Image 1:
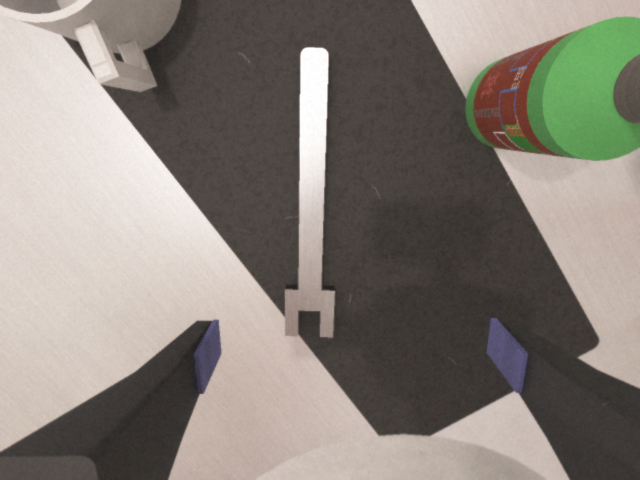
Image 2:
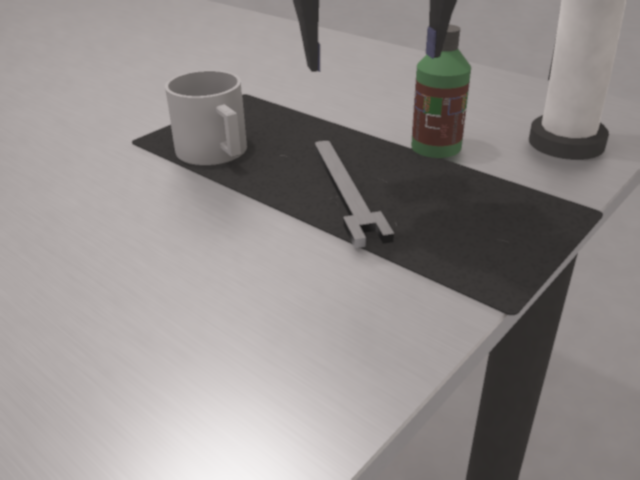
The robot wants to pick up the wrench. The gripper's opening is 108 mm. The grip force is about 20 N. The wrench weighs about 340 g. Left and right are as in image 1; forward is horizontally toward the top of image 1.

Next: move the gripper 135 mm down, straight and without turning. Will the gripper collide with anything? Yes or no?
No

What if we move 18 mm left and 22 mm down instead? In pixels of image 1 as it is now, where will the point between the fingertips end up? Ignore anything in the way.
[311, 311]

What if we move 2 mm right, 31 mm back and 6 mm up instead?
[359, 411]

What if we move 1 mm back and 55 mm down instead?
[346, 285]

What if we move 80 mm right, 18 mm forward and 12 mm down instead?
[545, 282]
